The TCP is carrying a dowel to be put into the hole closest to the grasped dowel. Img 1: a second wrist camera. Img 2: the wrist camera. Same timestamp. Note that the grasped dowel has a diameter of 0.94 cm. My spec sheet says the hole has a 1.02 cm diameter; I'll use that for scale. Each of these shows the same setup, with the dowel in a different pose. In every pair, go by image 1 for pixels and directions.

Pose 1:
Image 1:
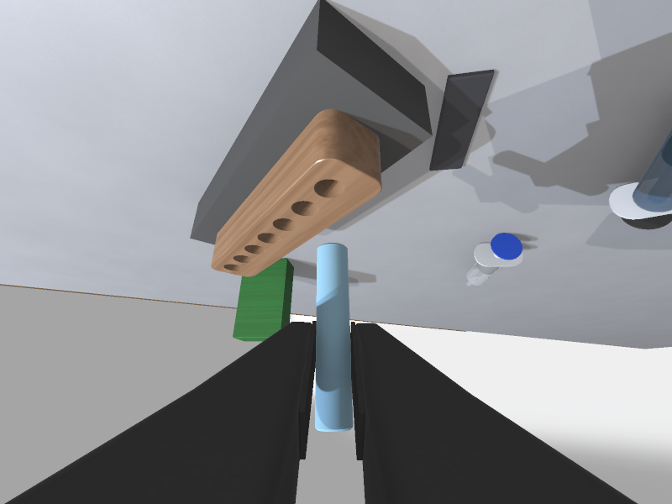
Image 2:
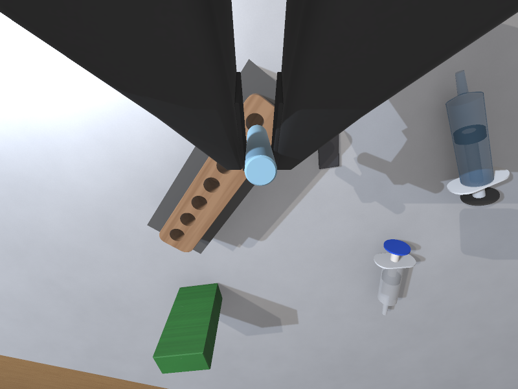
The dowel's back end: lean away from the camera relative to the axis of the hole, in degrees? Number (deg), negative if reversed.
1
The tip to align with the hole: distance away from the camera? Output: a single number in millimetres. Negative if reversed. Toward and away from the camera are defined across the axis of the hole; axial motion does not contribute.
-2.6
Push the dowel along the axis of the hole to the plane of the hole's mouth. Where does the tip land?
(333, 193)

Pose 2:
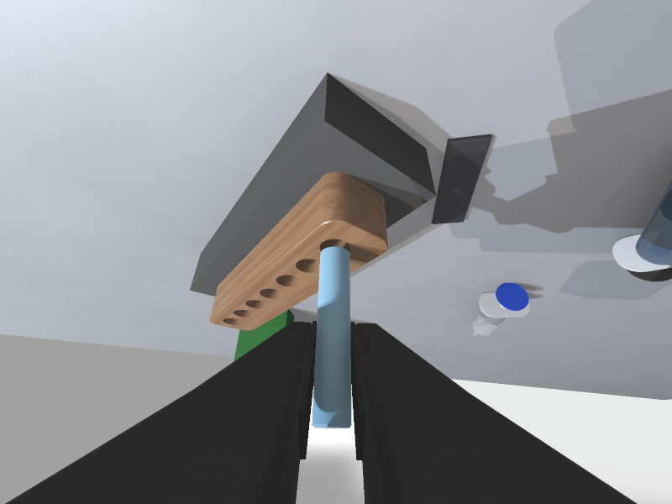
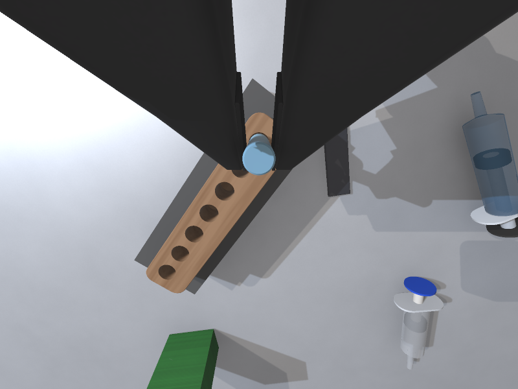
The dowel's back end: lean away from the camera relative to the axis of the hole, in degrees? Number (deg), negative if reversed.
0
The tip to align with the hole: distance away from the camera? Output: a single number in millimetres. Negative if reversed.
-0.1
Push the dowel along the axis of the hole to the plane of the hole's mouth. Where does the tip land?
(335, 248)

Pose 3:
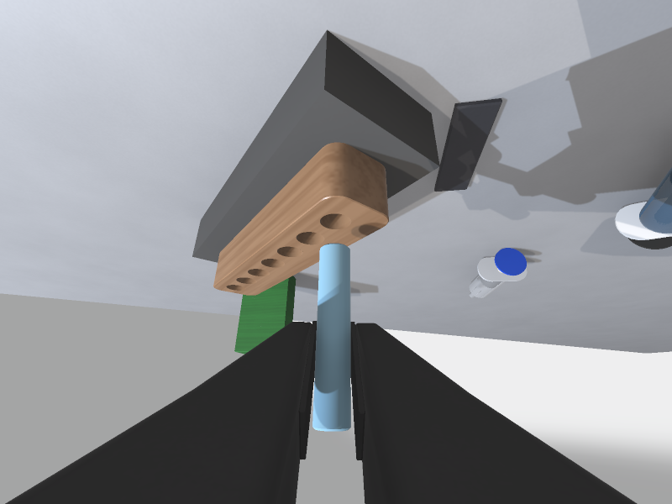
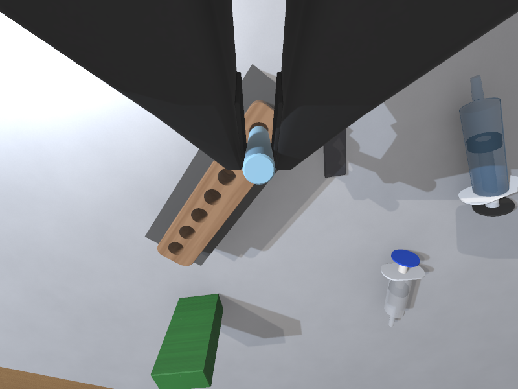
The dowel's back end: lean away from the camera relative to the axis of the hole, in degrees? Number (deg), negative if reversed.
0
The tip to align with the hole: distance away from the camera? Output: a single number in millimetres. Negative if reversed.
0.0
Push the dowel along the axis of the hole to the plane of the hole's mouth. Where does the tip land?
(335, 221)
